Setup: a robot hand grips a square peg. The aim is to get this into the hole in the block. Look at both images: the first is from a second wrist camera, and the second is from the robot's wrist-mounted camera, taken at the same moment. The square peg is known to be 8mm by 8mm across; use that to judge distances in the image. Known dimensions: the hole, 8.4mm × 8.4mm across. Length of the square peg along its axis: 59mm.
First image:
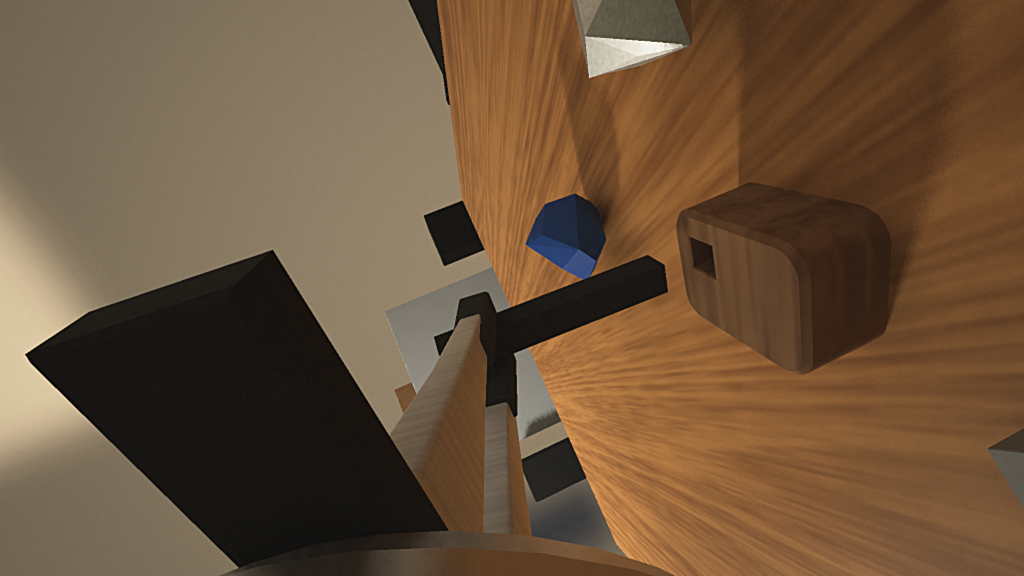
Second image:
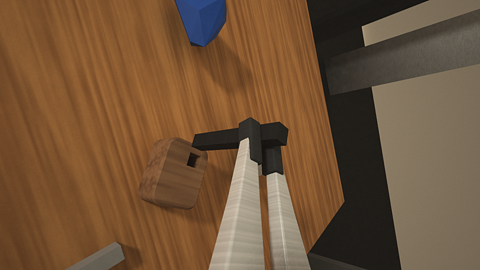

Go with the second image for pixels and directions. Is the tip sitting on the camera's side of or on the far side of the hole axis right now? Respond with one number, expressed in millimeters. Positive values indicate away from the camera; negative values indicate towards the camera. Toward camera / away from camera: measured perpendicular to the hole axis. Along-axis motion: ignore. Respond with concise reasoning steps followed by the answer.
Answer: The second image: tip at (198, 142), hole at (194, 160)
The first image: tip at (657, 273), hole at (701, 257)
Let g be the gap along the axis, d the offset away from the second image's camera, and s the offset downward in the second image
s ≈ -11.1 mm
In the second image it looks 2.3 mm out along the axis: 0.56 g + 0.83 d + 0.06 s = 2.3
In the first image it looks 11.2 mm out along the axis: 0.87 g - 0.08 d - 0.48 s = 11.2
Solving: g = 6.7 mm, d = -0.9 mm
Answer: -0.9

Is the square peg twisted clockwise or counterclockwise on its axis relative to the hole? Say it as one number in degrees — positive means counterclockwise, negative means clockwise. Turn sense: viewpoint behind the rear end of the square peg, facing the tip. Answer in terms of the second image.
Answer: -1

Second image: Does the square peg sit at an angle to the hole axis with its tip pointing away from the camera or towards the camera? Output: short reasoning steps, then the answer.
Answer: If it were straight, the square peg would be seen about 35° from end-on
It's seen about 38° from end-on
Its rear end leans 38 - 35 = 3° away from the camera, so its tip points towards the camera
Answer: towards
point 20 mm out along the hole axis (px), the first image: (628, 289)
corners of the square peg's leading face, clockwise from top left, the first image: (647, 254), (664, 264), (668, 292), (651, 280)
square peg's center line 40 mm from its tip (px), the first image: (515, 328)
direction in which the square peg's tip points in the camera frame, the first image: [0.93, -0.35, 0.14]
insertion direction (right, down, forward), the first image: [0.91, -0.38, 0.14]
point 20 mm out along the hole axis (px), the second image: (214, 160)
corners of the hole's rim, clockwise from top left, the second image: (190, 152), (201, 156), (197, 169), (186, 165)
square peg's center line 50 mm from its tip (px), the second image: (265, 135)
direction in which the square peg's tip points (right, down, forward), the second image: [-0.74, 0.09, 0.66]
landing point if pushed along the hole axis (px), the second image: (192, 143)
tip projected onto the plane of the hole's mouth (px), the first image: (680, 263)

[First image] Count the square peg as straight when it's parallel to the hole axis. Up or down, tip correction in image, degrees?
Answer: Up 2°

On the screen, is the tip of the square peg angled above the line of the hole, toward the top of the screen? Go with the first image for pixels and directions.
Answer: No
